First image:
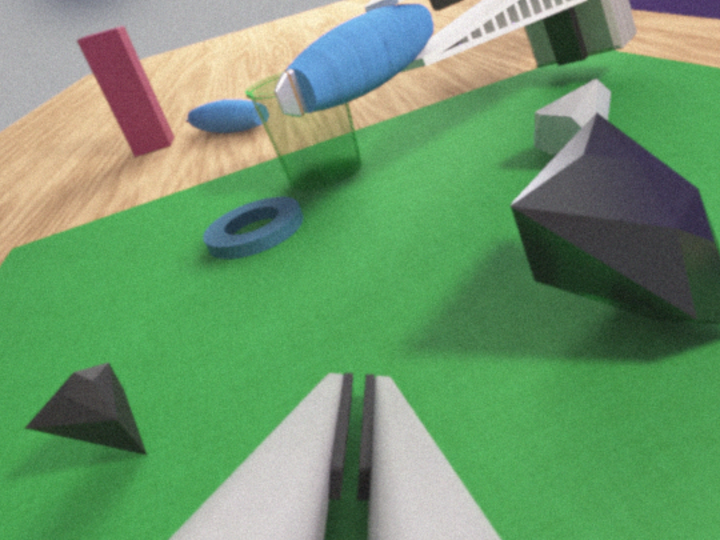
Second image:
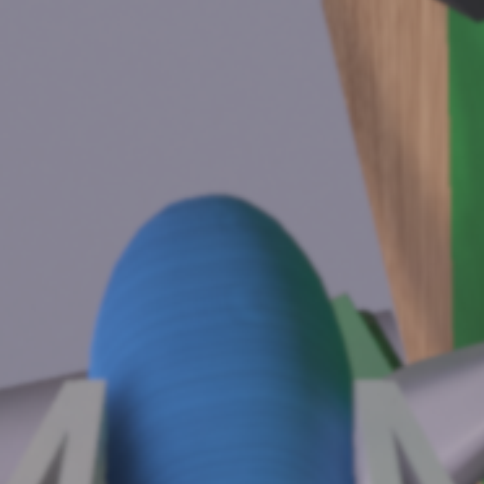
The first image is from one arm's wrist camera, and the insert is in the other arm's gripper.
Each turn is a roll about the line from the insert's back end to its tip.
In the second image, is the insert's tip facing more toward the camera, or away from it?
away
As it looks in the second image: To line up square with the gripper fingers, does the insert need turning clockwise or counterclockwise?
clockwise
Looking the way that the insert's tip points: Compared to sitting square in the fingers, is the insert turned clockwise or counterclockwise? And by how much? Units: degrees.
counterclockwise, 10 degrees
